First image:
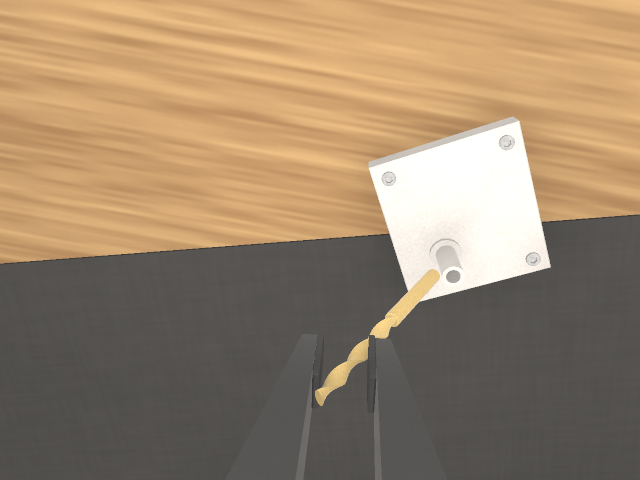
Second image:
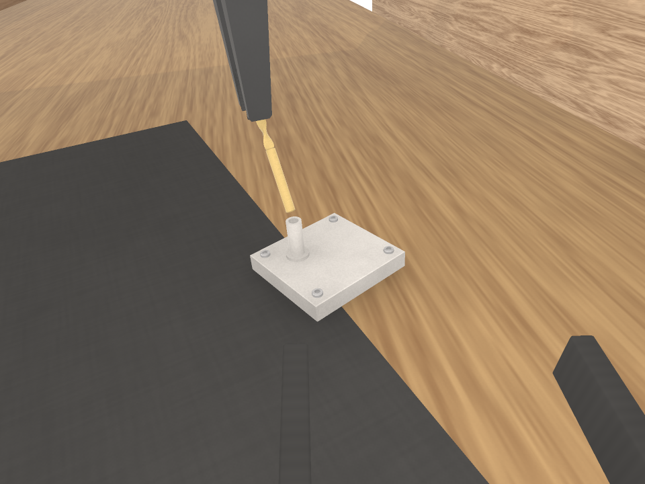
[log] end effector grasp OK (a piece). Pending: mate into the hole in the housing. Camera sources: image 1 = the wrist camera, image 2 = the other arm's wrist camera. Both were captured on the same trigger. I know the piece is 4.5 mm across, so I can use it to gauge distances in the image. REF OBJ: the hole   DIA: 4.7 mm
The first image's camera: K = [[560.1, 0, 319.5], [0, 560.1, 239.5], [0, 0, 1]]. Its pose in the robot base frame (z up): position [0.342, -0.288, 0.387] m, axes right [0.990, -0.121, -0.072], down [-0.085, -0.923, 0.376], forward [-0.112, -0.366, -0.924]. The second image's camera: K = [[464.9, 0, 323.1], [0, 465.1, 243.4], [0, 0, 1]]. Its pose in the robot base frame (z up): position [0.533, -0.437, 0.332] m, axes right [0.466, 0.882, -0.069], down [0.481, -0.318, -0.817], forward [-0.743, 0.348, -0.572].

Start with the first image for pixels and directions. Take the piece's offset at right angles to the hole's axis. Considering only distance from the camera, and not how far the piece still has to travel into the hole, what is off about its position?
It is too close to the camera
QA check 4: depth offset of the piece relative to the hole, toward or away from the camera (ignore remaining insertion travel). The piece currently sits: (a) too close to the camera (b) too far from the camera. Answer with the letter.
a
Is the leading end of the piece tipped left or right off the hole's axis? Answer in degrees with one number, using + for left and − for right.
-29
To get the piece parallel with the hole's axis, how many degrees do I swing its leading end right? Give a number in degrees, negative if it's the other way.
-29
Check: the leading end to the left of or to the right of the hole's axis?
Left
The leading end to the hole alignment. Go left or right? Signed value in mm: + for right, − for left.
5.8
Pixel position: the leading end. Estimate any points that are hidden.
[434, 274]
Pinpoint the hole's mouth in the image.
[453, 276]
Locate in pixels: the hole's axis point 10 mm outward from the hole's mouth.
[458, 290]
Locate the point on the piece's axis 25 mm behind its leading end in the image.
[399, 311]
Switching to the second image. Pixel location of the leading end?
[290, 211]
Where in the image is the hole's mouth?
[293, 220]
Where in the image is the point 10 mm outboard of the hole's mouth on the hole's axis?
[291, 201]
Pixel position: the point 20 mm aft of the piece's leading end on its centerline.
[277, 170]
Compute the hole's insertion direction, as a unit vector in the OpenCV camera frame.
[0.07, 0.82, 0.57]
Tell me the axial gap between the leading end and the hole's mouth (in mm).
1.0
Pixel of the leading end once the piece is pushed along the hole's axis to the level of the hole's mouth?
[291, 213]
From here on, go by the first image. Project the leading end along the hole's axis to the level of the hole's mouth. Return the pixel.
[433, 273]
